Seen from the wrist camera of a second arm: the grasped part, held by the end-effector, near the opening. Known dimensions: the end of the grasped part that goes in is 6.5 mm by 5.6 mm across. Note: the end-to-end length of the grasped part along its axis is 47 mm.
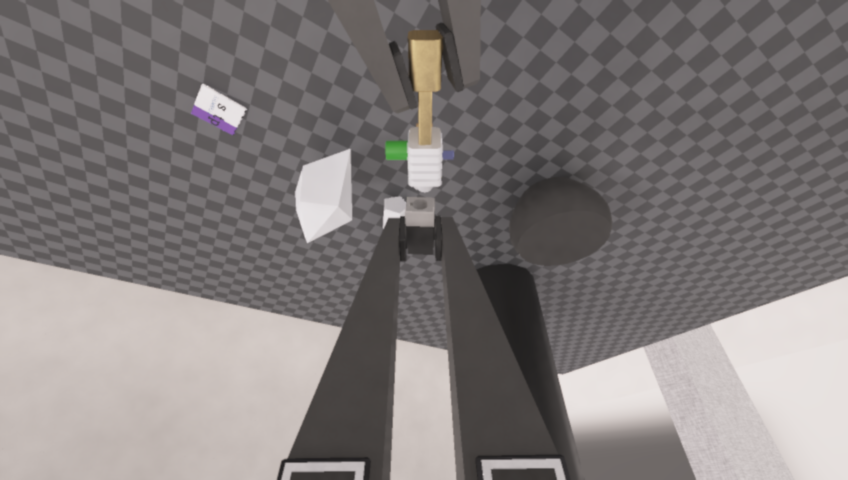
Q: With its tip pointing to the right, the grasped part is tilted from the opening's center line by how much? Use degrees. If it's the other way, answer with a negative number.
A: -0.5
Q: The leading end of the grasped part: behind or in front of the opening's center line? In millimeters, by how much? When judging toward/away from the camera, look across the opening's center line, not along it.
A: 1.2 mm in front
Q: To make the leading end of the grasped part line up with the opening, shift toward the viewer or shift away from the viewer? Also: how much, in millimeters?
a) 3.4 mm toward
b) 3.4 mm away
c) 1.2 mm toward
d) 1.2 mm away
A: d
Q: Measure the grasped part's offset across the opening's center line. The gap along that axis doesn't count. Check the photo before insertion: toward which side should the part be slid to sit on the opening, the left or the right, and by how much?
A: The left, 1.7 mm
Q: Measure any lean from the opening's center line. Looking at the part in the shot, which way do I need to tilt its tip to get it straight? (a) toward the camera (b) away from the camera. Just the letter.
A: b
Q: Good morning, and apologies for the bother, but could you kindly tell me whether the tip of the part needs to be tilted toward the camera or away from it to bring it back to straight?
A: Away
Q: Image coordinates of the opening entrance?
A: (420, 204)
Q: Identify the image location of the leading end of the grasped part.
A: (424, 188)
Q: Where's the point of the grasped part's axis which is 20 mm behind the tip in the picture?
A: (424, 135)
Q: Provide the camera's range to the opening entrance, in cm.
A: 13.2 cm
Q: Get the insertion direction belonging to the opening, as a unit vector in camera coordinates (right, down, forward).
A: [0.01, 0.67, 0.74]
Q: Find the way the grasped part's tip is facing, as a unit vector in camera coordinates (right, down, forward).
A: [0.00, 0.70, 0.72]
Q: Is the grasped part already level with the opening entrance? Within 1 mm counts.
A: no
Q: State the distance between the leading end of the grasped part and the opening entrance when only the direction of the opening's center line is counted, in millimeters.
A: 8.3
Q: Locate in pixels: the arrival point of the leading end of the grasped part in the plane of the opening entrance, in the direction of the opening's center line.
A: (424, 206)
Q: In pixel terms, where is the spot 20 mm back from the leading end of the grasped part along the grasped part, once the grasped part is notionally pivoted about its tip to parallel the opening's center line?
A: (424, 136)
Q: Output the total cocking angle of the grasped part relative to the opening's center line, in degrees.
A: 2.1
